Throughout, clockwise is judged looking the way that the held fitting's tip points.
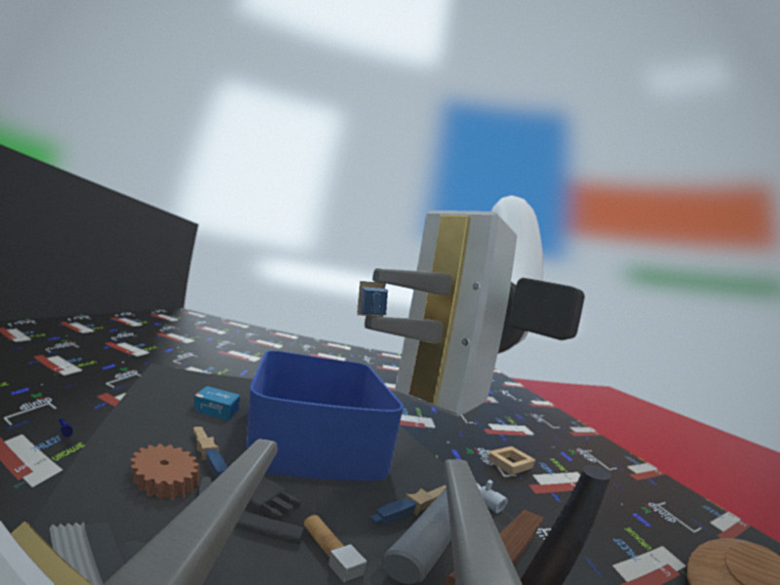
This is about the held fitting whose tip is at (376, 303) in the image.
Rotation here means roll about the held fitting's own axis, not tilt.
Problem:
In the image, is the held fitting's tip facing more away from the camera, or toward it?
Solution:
Toward
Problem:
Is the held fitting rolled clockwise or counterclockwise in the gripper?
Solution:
Clockwise
